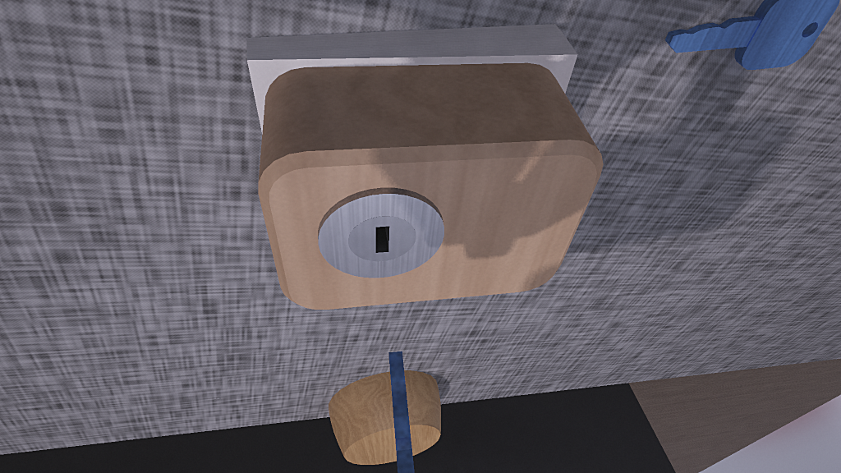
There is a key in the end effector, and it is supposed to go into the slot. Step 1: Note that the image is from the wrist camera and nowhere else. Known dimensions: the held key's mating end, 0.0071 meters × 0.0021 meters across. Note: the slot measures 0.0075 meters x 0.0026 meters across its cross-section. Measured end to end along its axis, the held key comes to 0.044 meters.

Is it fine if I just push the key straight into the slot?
No. Swing the key's tail end 2.4° right, pivoting on its tip. Roll it 3.9° clockwise, as seen from its tail end. Then slide it straight in.
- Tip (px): [395, 355]
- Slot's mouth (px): [382, 239]
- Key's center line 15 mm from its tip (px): [404, 451]
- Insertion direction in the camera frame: [-0.15, -0.75, 0.65]
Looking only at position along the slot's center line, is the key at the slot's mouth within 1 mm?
No
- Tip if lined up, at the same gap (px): [398, 355]
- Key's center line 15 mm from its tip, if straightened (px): [408, 451]
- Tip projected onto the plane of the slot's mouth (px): [380, 238]
